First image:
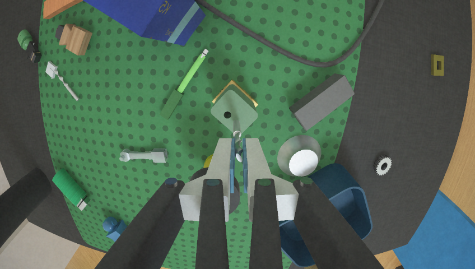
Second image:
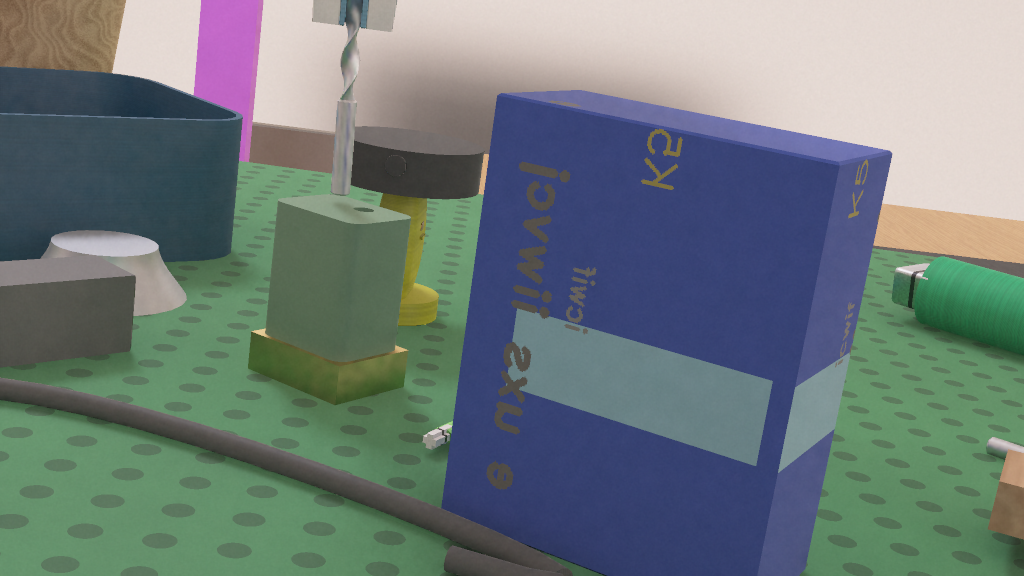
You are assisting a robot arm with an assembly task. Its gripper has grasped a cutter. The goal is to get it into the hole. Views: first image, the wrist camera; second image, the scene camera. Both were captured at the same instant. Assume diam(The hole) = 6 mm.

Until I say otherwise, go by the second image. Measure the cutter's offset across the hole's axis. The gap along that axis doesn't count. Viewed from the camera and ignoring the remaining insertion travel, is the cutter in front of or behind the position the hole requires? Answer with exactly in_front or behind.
behind

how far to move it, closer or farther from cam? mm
closer, 6 mm

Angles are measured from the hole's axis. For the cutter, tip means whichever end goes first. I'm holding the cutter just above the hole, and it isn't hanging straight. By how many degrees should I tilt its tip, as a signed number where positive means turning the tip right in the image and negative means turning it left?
-1.8°

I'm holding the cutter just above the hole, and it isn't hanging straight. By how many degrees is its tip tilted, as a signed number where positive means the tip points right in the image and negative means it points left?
1.8°

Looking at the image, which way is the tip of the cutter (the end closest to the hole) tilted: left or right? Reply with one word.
right

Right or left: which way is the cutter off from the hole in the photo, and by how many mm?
Left, 7 mm

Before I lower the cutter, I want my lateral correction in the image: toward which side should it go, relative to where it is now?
The right.

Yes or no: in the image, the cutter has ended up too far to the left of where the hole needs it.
Yes
